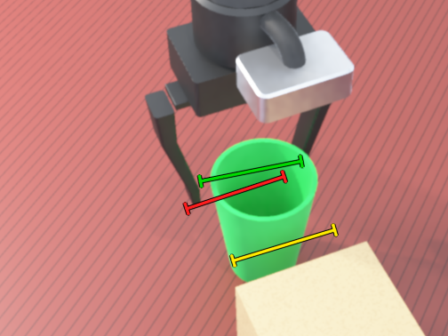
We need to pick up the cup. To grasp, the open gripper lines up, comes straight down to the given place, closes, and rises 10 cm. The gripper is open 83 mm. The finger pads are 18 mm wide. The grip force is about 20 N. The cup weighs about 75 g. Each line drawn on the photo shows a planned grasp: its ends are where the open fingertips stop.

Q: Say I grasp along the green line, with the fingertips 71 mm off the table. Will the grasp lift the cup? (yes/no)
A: no
